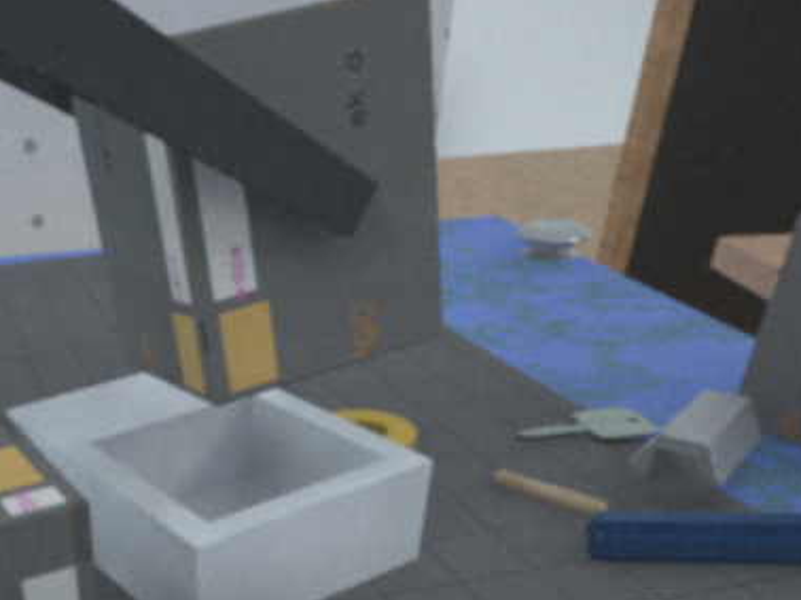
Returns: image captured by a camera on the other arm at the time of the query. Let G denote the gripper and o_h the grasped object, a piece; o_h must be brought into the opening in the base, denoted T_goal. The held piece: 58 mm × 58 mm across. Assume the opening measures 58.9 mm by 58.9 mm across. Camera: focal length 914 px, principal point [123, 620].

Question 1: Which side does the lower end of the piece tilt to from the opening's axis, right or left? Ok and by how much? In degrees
Right, 9.5°

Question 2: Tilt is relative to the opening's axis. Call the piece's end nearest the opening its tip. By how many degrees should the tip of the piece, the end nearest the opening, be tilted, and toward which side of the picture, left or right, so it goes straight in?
9.5° to the left

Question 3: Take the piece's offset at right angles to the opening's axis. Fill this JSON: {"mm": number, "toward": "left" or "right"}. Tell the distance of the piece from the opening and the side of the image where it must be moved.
{"mm": 9, "toward": "left"}

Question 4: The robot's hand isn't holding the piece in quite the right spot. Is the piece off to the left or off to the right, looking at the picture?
It's off to the right.

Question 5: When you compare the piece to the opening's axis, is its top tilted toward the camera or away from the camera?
Away

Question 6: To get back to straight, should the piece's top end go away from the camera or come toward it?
Toward

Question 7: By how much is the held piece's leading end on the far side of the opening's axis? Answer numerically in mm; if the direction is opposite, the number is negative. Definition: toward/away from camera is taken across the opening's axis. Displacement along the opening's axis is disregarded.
-9

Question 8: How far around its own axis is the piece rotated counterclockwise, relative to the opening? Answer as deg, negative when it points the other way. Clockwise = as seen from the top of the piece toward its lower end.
-10.9

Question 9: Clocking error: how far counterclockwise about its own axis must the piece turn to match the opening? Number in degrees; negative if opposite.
10.9

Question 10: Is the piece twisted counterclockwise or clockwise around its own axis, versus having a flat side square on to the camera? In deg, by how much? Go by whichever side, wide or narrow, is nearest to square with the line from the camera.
Counterclockwise, 25.9°

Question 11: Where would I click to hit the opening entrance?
[232, 449]

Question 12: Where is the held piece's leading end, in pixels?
[271, 352]

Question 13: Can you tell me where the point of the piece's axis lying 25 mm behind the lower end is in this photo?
[257, 247]

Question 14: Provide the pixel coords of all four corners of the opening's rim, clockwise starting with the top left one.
[88, 442], [251, 393], [387, 457], [208, 523]

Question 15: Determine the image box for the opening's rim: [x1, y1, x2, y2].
[88, 393, 387, 523]

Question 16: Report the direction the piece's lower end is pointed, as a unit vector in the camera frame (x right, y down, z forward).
[0.21, 0.85, 0.48]

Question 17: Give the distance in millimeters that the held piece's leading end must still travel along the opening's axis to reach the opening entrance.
31 mm

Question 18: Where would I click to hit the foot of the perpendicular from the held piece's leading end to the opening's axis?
[234, 340]

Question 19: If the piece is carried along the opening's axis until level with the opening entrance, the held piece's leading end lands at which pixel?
[267, 464]

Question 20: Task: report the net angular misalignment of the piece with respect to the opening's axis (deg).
10.7°
